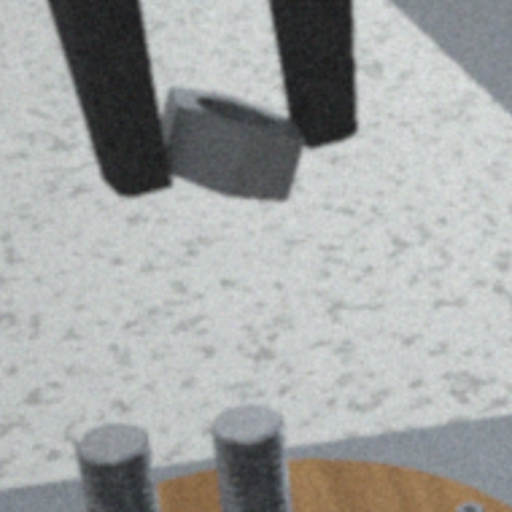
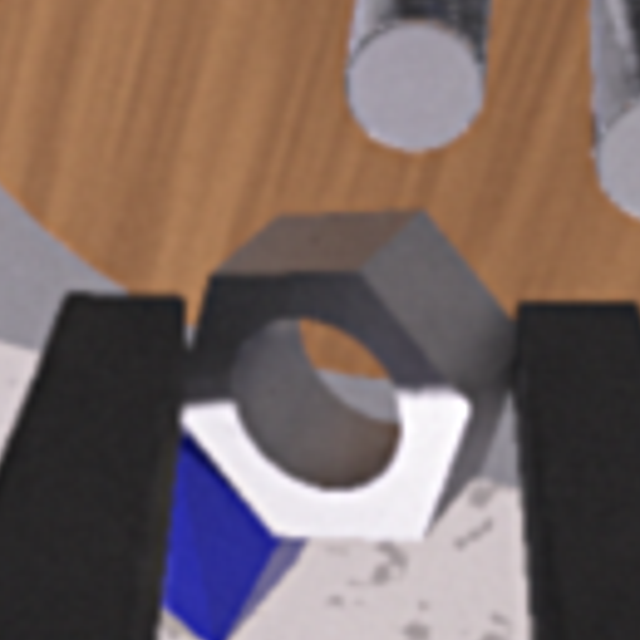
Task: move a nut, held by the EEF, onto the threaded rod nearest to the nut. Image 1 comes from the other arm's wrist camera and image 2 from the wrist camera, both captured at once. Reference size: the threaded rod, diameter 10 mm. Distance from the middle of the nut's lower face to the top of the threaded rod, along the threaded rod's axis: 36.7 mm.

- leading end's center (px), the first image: (219,176)
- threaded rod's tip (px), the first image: (247,421)
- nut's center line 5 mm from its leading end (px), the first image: (230,139)
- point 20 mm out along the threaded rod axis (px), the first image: (232,293)
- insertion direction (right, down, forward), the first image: [-0.03, 0.84, 0.54]
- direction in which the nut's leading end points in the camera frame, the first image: [-0.34, 0.89, 0.32]
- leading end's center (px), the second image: (382,340)
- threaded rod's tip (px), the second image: (414,87)
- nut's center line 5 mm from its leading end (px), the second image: (344,379)
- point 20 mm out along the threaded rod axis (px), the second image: (398,214)
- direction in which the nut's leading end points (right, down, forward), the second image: [0.47, -0.43, 0.77]
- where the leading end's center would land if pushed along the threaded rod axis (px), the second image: (414,85)
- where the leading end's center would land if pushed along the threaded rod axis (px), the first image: (247,422)
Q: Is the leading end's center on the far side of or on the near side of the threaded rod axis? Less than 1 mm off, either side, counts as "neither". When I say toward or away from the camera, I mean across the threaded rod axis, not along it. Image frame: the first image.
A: neither
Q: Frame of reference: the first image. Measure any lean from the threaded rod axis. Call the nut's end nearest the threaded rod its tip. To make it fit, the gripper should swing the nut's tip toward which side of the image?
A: Right
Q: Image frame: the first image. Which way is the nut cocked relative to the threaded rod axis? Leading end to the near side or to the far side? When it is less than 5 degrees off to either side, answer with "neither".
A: near side
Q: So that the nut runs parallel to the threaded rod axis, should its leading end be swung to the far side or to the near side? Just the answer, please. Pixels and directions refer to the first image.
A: far side
